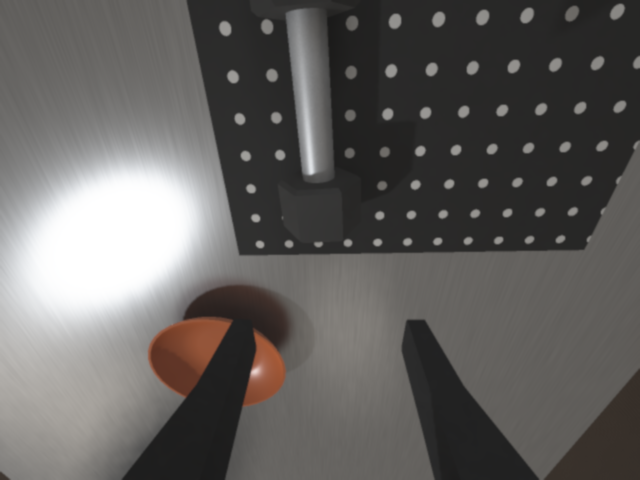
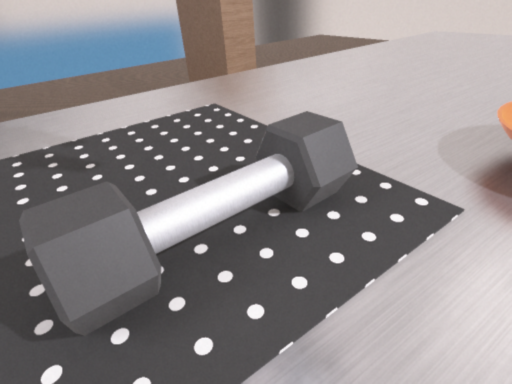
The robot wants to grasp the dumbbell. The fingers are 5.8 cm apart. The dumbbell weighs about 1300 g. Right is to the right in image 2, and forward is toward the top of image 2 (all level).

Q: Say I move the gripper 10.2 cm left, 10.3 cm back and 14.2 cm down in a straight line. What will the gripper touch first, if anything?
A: The dumbbell
